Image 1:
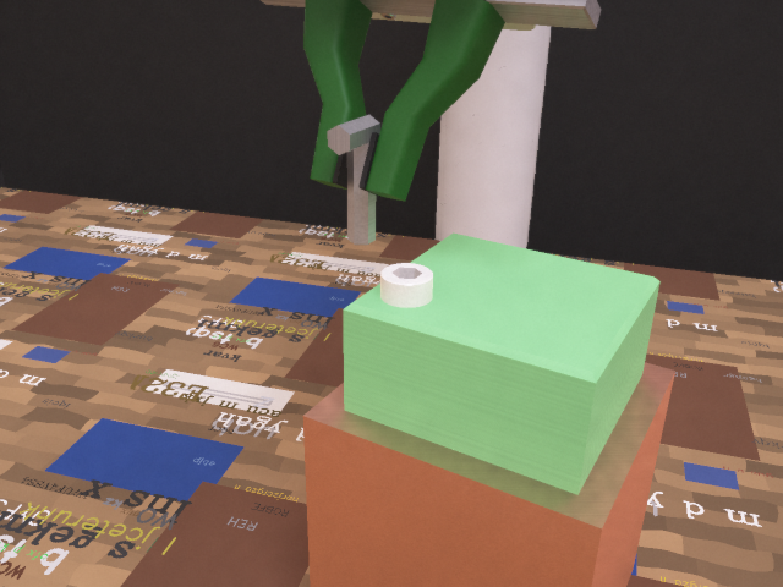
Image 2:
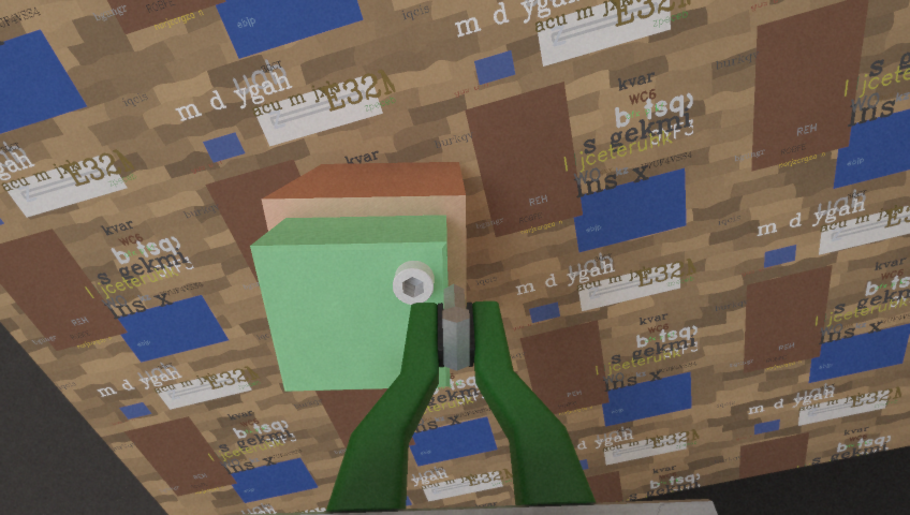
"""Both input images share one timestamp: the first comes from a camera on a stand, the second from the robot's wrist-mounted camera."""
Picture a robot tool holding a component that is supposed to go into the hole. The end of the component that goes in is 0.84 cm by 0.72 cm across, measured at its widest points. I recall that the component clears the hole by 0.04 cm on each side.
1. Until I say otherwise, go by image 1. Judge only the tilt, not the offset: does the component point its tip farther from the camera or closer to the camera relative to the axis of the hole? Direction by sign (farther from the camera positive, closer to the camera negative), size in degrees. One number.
0
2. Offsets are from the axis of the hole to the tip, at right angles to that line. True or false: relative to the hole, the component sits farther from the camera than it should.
True
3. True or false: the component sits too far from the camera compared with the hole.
True
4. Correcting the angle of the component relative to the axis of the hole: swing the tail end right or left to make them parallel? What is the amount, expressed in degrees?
0°
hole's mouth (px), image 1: (407, 272)
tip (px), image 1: (361, 241)
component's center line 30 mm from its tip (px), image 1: (361, 142)
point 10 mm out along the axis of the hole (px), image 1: (408, 241)
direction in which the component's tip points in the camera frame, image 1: [-0.02, 0.90, 0.44]
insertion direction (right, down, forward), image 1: [-0.02, 0.90, 0.44]
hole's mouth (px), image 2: (413, 287)
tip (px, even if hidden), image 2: (453, 293)
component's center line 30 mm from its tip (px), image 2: (456, 342)
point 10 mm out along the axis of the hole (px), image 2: (410, 300)
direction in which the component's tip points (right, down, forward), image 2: [-0.02, -0.39, 0.92]
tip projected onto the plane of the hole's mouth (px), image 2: (453, 284)
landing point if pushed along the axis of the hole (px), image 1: (361, 262)
